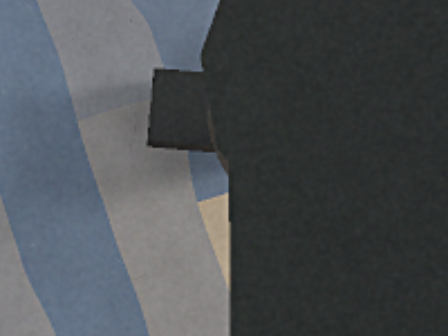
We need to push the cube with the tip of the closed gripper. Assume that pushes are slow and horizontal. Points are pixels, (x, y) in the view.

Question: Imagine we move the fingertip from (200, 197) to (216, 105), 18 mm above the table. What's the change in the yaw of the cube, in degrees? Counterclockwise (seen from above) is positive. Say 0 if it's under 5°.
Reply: 42
